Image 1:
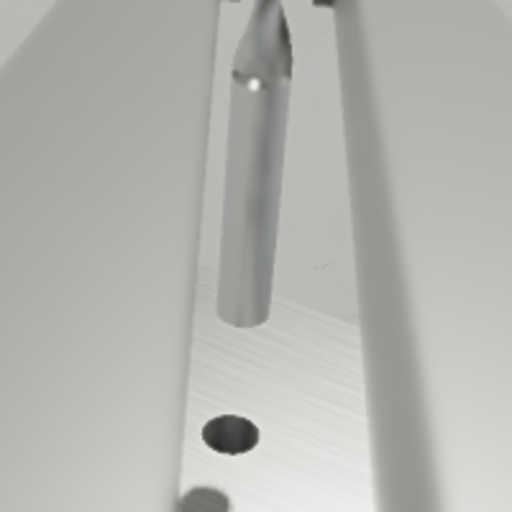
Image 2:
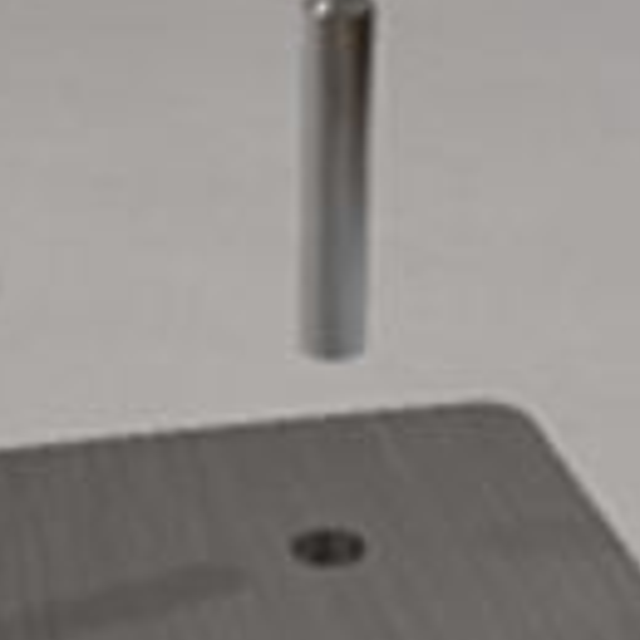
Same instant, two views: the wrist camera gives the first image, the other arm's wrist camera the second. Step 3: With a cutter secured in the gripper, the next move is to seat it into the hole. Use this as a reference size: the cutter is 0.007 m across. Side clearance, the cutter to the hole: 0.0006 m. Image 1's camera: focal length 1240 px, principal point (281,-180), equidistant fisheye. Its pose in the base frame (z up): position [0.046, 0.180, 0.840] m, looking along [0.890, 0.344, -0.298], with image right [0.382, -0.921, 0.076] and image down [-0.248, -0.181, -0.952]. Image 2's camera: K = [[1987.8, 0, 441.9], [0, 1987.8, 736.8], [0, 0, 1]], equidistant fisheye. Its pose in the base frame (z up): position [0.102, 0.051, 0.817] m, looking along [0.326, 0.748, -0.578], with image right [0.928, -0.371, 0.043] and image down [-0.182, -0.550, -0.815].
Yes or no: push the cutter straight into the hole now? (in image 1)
Yes. It's lined up and straight, so push it straight in.
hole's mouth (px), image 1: (230,434)
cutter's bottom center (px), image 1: (242,314)
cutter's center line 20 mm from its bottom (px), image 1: (252,191)
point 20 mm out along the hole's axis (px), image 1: (239,331)
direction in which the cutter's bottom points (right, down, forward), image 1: [-0.07, 0.95, 0.30]
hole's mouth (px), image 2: (328,547)
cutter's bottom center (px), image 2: (332,351)
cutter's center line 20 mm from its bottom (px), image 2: (335,166)
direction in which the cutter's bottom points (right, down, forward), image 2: [-0.04, 0.82, 0.58]
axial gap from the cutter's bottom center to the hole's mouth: 23.3 mm
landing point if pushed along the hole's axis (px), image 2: (329,549)
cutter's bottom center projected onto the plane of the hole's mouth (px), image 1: (233,435)
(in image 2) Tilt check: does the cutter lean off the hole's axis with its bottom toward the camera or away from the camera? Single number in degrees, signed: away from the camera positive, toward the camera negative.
0.0
